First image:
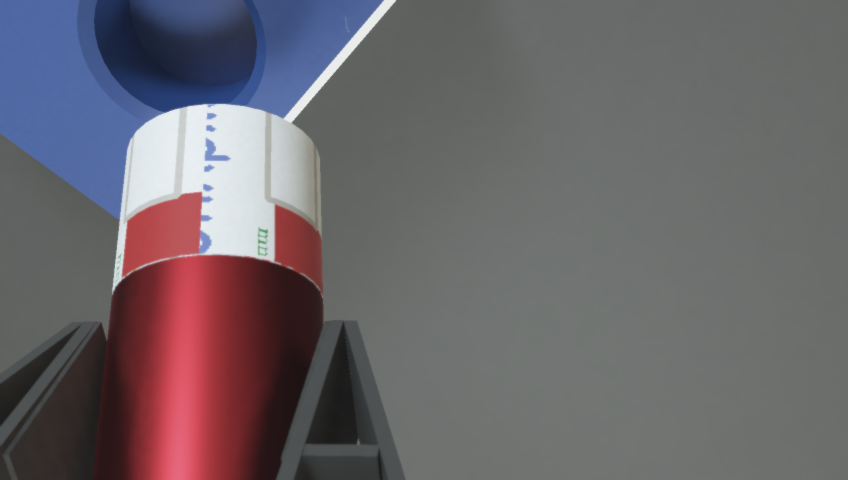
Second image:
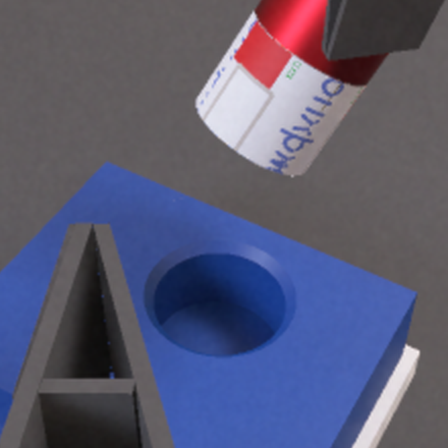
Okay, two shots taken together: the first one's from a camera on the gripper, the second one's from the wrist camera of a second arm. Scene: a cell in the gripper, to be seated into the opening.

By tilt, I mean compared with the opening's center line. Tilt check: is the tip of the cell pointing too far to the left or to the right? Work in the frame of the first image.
left

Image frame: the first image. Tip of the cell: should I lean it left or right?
Right.

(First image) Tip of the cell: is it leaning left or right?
Left.

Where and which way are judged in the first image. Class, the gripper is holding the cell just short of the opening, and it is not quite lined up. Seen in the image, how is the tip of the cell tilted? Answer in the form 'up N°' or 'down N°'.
up 32°

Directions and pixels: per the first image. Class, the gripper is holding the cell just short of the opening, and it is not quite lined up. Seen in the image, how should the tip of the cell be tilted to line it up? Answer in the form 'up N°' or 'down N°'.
down 32°

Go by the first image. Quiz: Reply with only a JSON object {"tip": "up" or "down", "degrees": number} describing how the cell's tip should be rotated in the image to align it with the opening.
{"tip": "down", "degrees": 32}

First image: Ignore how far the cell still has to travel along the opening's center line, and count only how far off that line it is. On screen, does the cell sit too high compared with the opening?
No

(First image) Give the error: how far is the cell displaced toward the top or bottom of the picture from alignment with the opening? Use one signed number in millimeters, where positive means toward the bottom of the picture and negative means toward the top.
+8 mm

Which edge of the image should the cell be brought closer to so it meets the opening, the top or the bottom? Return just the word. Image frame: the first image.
top

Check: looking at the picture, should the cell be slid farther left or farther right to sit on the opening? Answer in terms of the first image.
Farther left

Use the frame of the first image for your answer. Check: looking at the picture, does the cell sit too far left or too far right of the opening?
Too far right

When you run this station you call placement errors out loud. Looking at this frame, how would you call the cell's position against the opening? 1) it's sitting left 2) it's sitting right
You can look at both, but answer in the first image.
2
